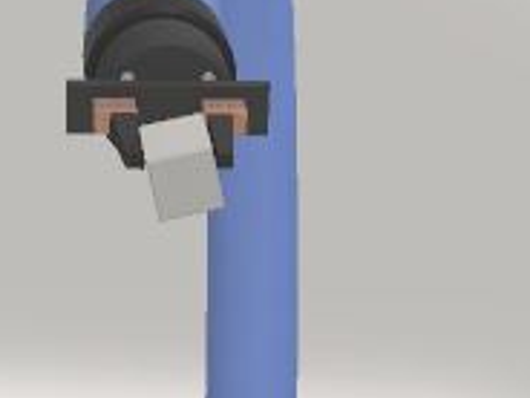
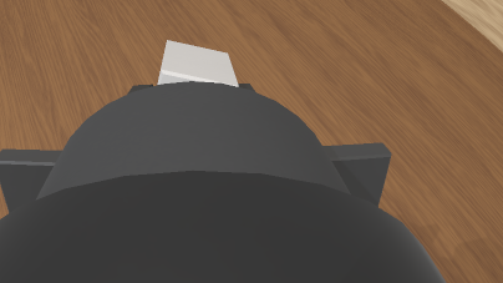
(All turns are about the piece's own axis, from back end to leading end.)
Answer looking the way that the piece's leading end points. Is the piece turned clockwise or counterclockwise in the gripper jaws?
Clockwise
